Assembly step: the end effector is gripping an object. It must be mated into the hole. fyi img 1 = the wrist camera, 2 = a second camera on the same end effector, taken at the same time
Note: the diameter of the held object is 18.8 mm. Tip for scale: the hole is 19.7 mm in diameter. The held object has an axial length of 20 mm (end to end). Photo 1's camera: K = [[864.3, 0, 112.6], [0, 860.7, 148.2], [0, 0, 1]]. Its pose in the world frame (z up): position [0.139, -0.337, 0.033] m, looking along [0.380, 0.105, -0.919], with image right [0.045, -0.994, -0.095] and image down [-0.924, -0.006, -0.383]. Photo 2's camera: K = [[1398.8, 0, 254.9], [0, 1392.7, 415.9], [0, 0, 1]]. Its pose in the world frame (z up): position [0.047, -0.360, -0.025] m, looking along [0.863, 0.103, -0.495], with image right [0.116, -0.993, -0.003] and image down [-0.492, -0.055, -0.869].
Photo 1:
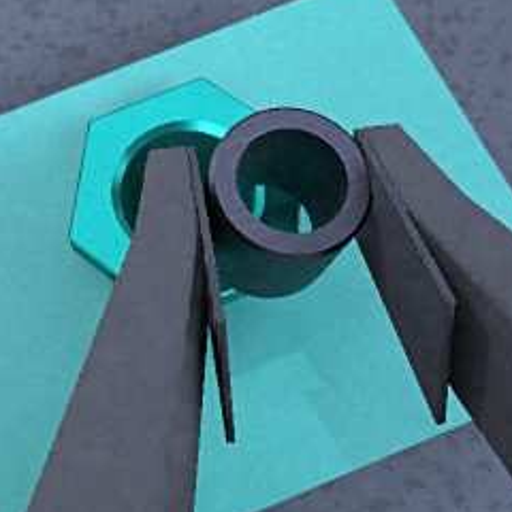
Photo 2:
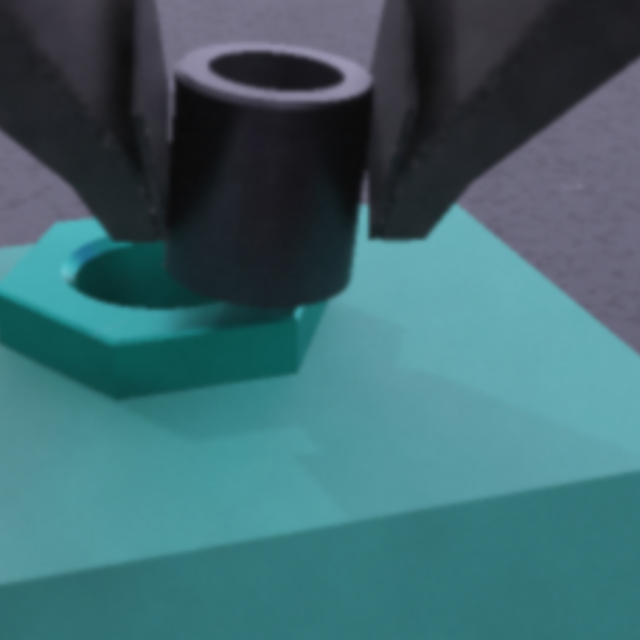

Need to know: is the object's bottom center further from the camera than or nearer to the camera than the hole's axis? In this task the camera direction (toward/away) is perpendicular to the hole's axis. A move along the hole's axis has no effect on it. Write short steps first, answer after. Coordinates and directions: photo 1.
Photo 1: bottom at (264,230), hole at (187,189)
Photo 2: bottom at (257,266), hole at (166,265)
Let g be the gap along the axis, d the offset away from photo 1's camera, and s the offset to the right in photo 1
s ≈ 11.0 mm
In photo 1 it looks -5.9 mm out along the axis: 0.34 g + 0.93 d - 0.12 s = -5.9
In photo 2 it looks -0.4 mm out along the axis: 0.92 g + 0.38 d - 0.1 s = -0.4
Solving: g = 3.3 mm, d = -6.1 mm
=> Nearer
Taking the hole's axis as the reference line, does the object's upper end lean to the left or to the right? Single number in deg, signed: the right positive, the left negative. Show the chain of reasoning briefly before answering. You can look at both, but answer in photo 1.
Bottom at (264,230)
10 mm back along its center line: (277,206)
If it were straight, that would be at (269,206)
The difference has a component of 7.3 px to the right
At about 8.14 px/mm, that's 7.3 / 8.14 = 0.9 mm
Its upper end leans asin(0.9 / 10) = 5° that way, so its bottom points to the left
=> 5
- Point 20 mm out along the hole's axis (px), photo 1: (184,134)
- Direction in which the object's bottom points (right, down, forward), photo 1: [0.01, 0.38, 0.93]
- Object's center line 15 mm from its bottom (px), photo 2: (271,122)
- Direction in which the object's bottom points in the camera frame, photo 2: [-0.09, 0.86, 0.50]
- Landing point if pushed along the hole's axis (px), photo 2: (257,297)
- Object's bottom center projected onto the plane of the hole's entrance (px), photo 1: (262,237)
